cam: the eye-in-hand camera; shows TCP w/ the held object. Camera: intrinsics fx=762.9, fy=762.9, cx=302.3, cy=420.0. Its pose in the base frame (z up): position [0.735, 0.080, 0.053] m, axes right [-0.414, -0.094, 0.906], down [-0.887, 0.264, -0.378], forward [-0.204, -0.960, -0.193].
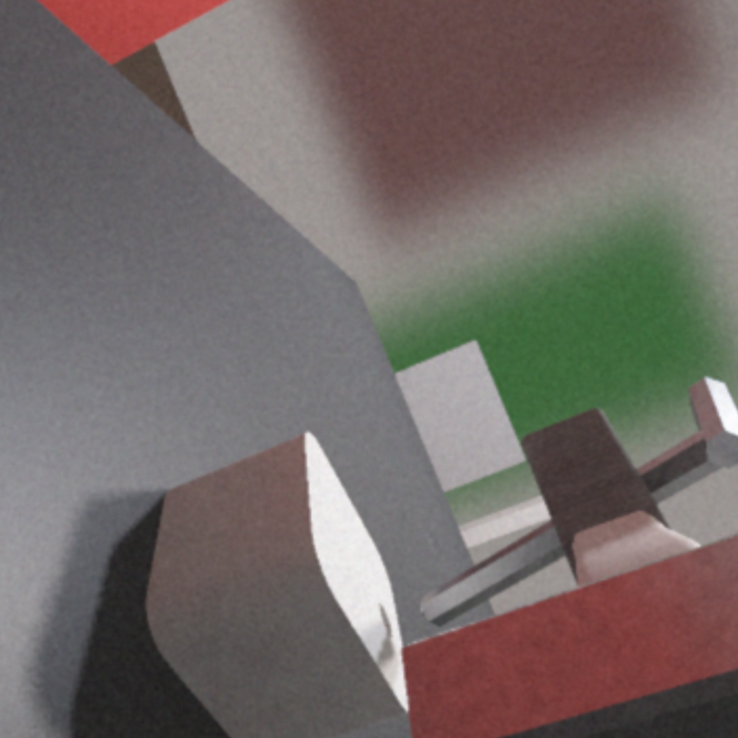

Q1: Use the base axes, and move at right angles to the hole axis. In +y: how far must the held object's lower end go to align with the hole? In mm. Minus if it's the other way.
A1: 3.6

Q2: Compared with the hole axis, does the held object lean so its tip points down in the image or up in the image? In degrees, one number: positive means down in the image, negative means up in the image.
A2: 9

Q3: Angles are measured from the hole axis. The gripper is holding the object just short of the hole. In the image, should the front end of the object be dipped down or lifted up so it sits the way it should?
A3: up

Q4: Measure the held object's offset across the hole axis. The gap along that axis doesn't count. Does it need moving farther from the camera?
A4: No.

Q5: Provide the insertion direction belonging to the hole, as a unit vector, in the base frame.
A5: [0.00, 0.00, -1.00]

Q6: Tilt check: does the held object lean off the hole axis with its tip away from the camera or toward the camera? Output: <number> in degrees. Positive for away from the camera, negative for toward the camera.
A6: 23

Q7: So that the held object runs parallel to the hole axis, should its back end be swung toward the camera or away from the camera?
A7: Away

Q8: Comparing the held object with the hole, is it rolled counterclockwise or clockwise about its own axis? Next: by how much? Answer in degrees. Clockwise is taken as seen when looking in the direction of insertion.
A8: Unclear from this view: probably between 35° clockwise and 6° clockwise. I'd look again from closer, or from another side.

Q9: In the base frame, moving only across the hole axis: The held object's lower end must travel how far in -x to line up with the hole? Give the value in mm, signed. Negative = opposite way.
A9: -3.5

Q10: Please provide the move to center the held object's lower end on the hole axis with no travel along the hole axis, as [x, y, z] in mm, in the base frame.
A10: [3.5, 3.6, 0.0]
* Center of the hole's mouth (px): (385, 619)
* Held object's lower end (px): (429, 612)
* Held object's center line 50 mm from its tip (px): (686, 463)
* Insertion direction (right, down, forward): [-0.91, 0.38, 0.19]
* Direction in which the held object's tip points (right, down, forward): [-0.67, 0.56, 0.49]
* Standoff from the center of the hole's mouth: 7.0 mm
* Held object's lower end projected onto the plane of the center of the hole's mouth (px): (393, 625)
